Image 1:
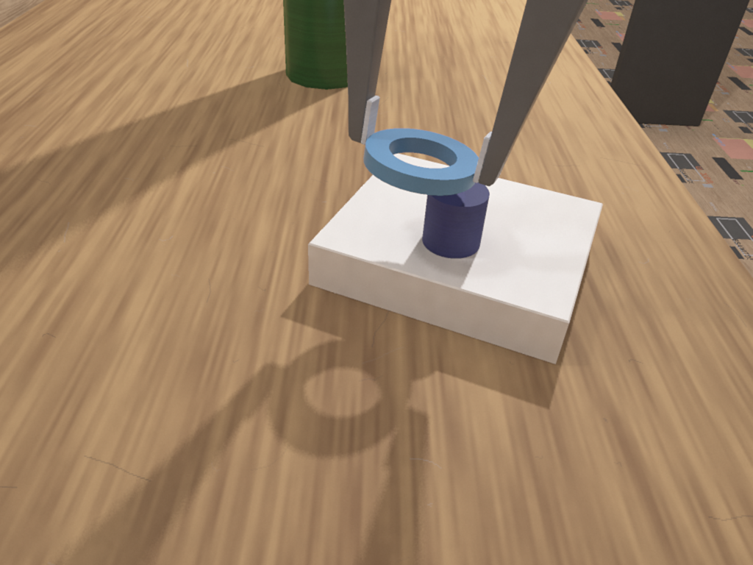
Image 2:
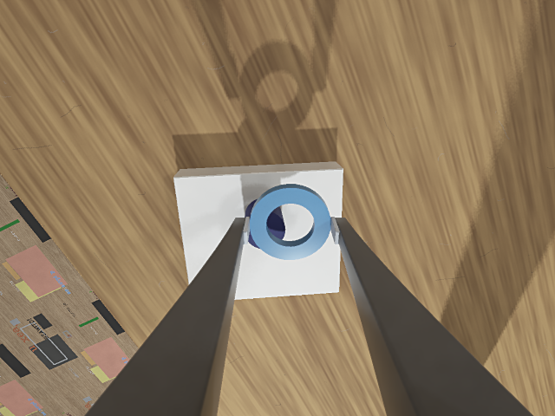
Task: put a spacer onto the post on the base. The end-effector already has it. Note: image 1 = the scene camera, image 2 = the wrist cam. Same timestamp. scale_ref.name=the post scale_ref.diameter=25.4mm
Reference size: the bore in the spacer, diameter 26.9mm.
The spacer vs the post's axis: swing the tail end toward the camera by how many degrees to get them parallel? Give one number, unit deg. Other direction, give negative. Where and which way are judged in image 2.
4
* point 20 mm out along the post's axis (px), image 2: (266, 245)
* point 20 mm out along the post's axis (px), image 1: (465, 145)
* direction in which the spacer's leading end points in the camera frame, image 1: [-0.15, 0.80, 0.58]
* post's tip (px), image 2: (264, 230)
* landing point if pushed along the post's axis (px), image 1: (417, 193)
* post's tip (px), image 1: (458, 190)
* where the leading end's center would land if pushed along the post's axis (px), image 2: (287, 213)
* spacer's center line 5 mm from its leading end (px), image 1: (422, 156)
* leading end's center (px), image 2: (289, 220)
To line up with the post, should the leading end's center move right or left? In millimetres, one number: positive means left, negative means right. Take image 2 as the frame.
15.6
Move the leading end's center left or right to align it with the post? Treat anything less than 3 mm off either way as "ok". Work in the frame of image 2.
left
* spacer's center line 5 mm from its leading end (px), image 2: (290, 224)
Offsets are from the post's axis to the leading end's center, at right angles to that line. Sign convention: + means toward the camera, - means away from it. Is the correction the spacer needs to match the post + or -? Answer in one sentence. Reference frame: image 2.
The correction is -.
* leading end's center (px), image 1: (419, 167)
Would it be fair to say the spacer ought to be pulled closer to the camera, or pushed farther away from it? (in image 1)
pushed
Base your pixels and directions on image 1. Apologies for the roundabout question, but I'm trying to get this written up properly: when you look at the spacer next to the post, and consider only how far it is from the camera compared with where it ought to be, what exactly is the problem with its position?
It's too close to the camera
